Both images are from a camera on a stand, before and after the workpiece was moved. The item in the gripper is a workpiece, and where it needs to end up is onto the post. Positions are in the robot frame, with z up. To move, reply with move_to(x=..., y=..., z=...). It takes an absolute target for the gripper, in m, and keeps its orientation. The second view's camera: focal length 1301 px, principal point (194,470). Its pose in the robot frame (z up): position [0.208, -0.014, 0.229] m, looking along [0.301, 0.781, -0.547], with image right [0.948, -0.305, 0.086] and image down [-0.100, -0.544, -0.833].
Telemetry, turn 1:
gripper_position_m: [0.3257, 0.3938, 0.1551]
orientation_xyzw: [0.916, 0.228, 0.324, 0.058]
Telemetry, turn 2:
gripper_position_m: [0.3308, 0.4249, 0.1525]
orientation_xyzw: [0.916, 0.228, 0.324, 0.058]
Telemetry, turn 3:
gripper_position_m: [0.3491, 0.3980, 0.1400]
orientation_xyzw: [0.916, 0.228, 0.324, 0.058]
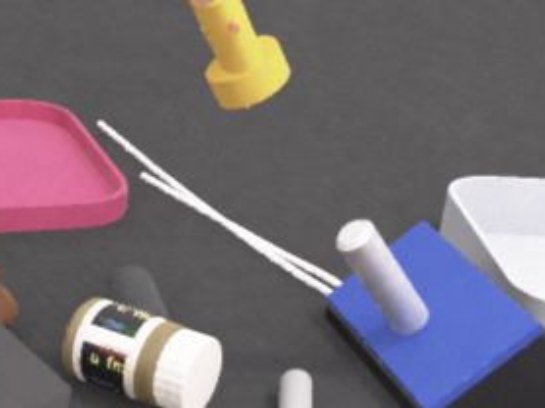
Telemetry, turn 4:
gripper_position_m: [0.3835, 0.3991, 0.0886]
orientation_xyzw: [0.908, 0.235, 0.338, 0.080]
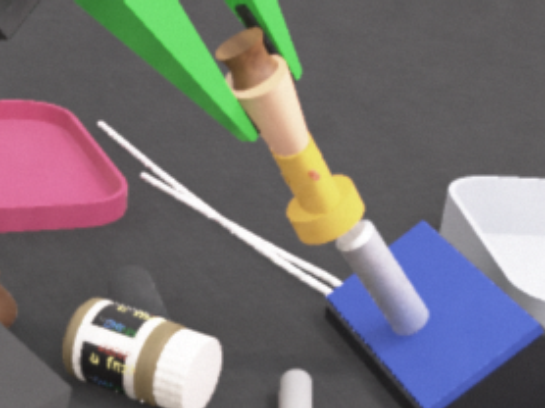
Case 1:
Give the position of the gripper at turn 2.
[0.3308, 0.4249, 0.1525]
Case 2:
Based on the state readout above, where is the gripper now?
[0.3835, 0.3991, 0.0886]
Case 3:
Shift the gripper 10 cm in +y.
move_to(x=0.3835, y=0.4991, z=0.0886)
